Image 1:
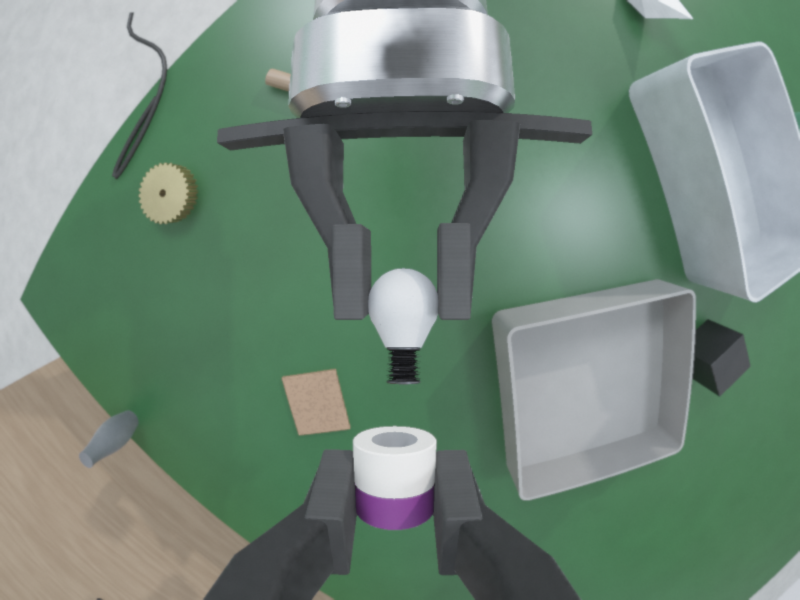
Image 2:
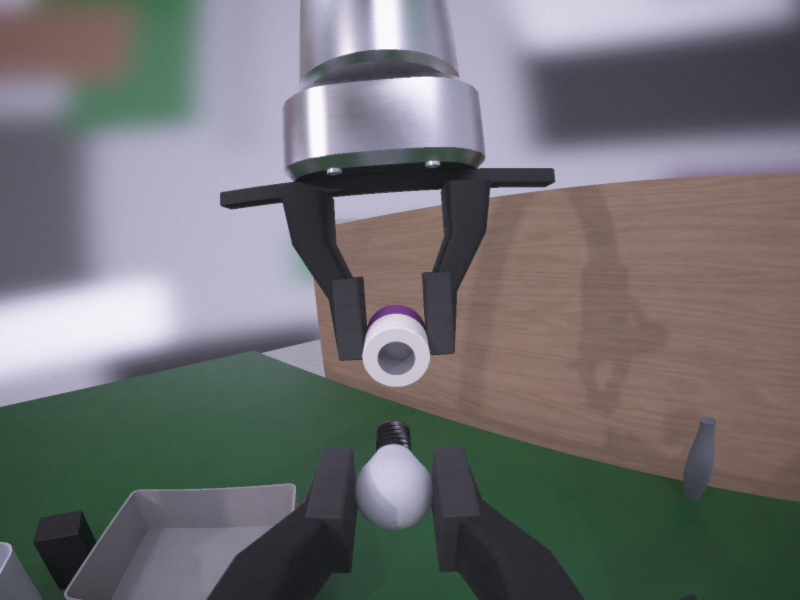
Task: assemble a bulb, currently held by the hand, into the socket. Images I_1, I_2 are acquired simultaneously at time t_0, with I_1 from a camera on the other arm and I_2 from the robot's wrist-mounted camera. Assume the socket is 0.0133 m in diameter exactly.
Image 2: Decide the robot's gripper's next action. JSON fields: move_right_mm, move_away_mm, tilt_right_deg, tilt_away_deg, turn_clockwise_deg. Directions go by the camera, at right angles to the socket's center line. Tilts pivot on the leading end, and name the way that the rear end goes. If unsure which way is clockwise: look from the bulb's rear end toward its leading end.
{"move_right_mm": 1.0, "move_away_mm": -22.9, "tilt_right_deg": -1, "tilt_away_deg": -9, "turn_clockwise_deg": 0}
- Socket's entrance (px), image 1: (394, 439)
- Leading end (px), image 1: (403, 383)
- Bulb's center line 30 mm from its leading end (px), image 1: (403, 294)
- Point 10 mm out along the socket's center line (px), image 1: (394, 406)
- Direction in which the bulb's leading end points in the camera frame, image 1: [0.00, 0.99, -0.11]
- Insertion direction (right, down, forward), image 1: [0.00, 1.00, 0.04]
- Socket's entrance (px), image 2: (396, 358)
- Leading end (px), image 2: (393, 431)
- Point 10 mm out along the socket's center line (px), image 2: (396, 372)
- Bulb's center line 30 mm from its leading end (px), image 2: (394, 500)
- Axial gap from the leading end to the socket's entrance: 11.6 mm
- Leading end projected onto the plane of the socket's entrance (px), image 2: (393, 412)
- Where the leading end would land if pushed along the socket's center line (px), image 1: (403, 416)
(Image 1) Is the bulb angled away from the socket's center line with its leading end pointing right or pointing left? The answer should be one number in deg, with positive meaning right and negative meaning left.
0
